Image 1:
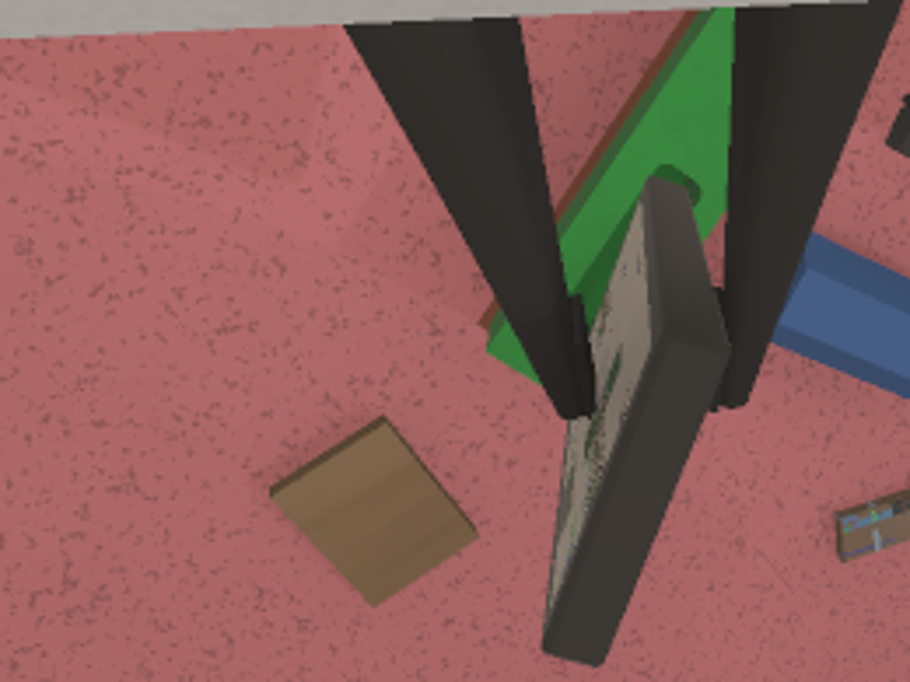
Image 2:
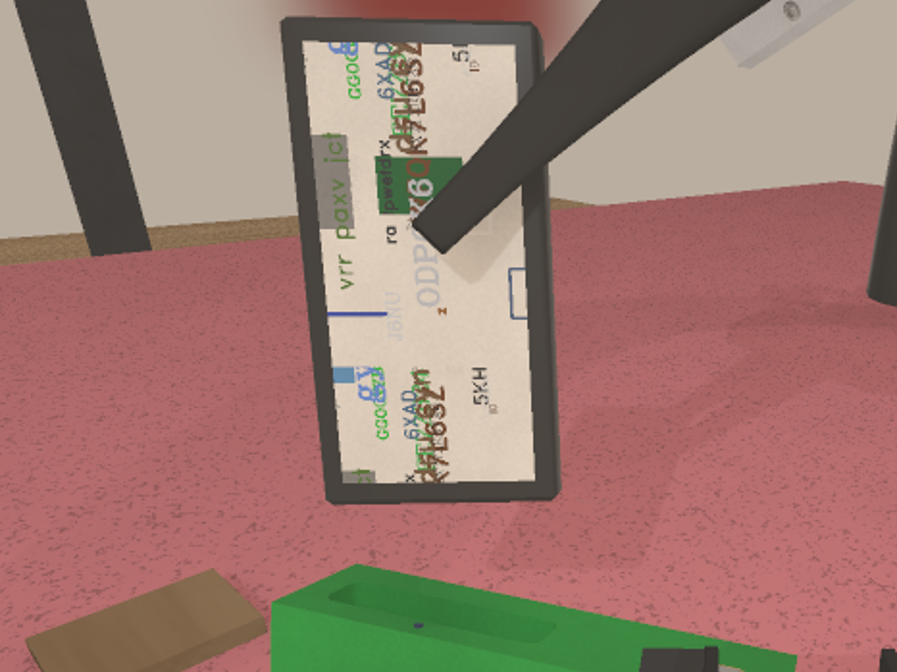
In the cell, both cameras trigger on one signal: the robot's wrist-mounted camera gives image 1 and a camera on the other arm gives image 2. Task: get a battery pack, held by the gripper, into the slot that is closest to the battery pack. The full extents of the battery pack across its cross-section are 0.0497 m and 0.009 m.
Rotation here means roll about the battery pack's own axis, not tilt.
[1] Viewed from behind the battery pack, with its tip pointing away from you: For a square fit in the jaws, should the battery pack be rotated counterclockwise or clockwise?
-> counterclockwise
